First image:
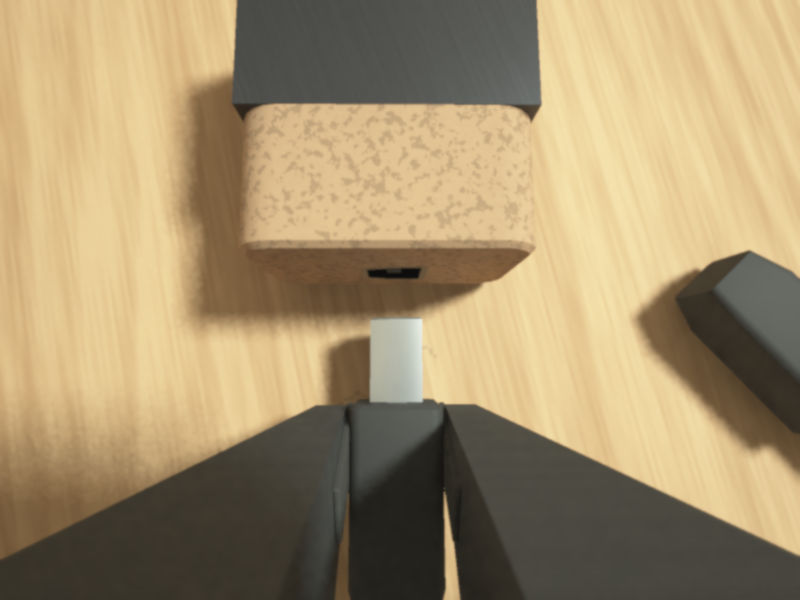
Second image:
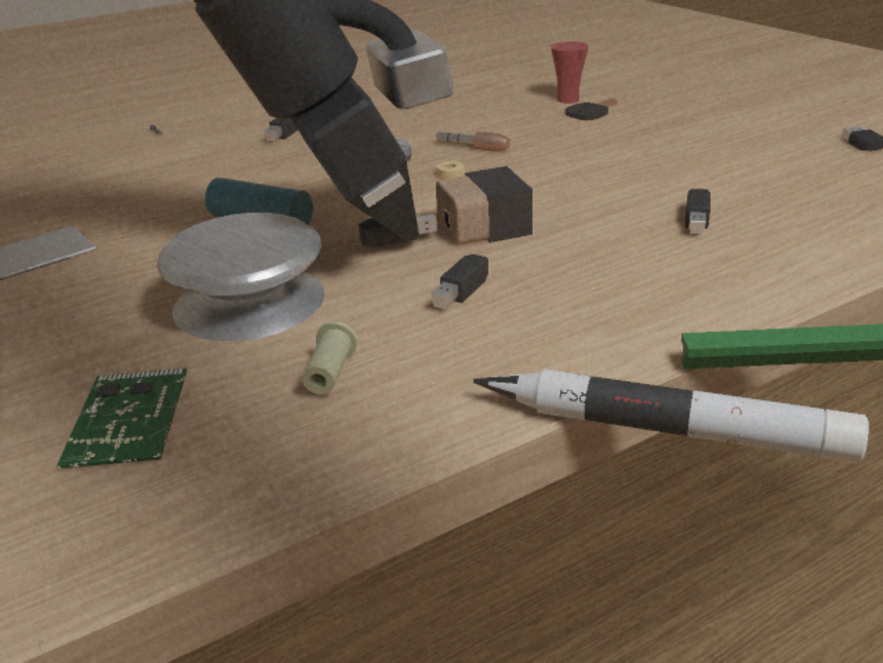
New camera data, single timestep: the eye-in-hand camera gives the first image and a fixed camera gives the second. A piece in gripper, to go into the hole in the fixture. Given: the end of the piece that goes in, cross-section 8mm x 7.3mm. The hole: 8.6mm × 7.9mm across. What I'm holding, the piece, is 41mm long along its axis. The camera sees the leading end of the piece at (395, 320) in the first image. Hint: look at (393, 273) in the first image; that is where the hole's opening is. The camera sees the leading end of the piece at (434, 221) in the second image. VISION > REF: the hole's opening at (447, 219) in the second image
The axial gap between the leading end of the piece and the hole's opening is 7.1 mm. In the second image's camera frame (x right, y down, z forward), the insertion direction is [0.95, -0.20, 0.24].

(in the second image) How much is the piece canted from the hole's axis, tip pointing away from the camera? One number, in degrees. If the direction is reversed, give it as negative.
0
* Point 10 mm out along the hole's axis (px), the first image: (394, 339)
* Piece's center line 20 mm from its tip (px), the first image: (396, 458)
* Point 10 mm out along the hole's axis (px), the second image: (429, 222)
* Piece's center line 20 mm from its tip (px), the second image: (399, 227)
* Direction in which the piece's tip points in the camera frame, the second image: [0.95, -0.20, 0.24]
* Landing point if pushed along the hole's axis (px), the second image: (447, 219)
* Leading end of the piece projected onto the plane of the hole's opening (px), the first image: (395, 273)
